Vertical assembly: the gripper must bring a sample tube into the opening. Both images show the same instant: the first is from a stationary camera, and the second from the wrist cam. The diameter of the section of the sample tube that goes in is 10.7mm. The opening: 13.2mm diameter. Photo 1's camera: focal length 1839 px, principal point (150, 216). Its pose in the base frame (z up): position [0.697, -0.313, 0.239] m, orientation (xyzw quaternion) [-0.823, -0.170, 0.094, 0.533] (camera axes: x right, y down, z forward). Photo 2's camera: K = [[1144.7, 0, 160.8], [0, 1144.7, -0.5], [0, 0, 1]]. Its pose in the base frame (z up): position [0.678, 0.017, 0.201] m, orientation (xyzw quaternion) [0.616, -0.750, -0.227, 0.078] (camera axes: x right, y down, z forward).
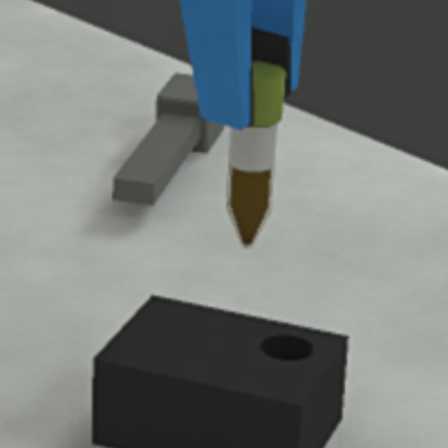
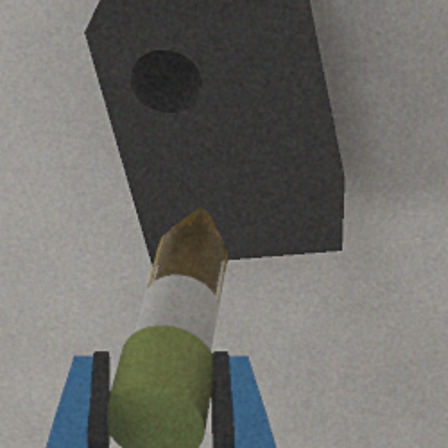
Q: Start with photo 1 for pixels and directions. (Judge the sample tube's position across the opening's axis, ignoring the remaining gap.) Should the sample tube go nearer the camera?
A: No
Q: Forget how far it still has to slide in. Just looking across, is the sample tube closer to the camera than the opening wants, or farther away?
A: closer
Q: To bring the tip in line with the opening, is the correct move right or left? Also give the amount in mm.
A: 11.0 mm right
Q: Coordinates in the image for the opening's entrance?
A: (286, 347)
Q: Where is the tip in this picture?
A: (247, 245)
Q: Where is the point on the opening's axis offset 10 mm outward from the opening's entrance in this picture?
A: (289, 311)
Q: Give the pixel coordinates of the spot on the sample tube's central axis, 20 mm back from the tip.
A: (251, 167)
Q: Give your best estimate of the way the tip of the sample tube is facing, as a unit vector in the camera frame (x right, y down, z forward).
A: [-0.03, 0.91, 0.41]
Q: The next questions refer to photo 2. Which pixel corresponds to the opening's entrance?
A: (166, 81)
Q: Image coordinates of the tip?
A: (201, 215)
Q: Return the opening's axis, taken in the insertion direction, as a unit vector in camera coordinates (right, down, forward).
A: [0.16, -0.44, 0.88]
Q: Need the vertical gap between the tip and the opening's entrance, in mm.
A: 29.5
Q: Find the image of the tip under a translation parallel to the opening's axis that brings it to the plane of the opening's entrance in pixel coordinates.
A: (222, 117)
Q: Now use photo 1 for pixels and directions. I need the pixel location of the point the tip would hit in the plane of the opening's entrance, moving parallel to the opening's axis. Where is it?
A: (241, 355)
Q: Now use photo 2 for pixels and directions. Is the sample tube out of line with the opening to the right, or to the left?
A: right
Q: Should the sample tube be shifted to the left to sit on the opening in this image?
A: Yes
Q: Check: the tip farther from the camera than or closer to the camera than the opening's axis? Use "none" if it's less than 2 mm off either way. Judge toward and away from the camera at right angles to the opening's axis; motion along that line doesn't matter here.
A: Farther
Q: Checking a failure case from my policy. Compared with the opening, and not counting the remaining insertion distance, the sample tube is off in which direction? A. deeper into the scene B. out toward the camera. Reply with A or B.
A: A
